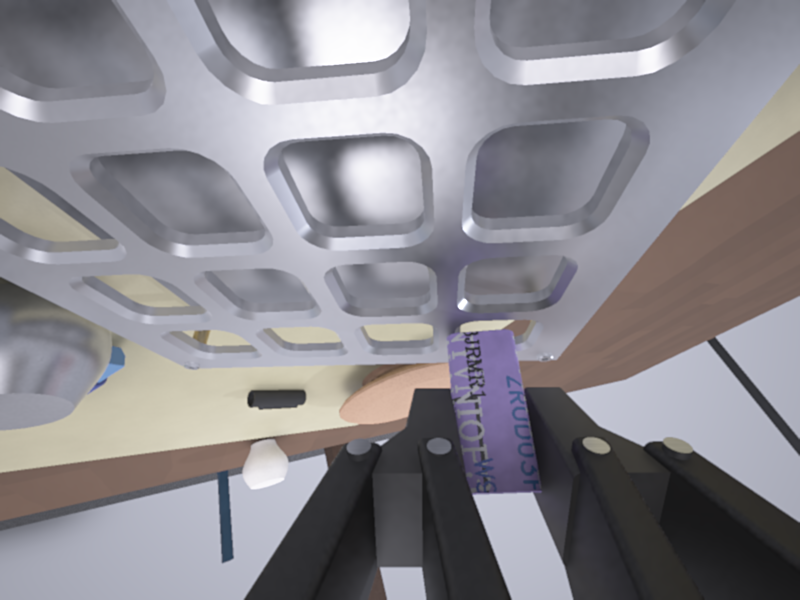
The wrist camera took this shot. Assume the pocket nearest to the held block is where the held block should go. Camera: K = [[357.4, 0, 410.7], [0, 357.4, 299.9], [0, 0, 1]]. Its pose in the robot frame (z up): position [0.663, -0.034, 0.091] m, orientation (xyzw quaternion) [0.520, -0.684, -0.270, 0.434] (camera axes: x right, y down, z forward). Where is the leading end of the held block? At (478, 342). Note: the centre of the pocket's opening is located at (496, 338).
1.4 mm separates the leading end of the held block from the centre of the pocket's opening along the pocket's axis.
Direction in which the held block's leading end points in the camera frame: [-0.03, -0.88, 0.48]
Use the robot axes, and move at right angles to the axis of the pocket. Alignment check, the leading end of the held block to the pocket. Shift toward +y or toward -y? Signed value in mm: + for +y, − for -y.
-5
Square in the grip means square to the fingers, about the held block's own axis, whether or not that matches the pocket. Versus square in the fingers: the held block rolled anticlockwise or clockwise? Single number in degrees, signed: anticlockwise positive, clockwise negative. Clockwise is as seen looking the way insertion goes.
+6
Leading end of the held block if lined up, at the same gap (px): (496, 342)
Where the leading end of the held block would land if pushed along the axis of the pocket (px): (478, 338)
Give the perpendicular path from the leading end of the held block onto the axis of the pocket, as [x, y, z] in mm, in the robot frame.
[0.0, -4.9, 1.6]
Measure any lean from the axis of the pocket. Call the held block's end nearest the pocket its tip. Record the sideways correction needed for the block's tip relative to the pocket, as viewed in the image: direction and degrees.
Right, 2°
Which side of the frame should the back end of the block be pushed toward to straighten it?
Left
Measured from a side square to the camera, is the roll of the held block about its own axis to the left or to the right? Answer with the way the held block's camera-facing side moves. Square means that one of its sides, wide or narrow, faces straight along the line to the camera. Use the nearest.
Right
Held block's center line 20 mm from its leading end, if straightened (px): (485, 414)
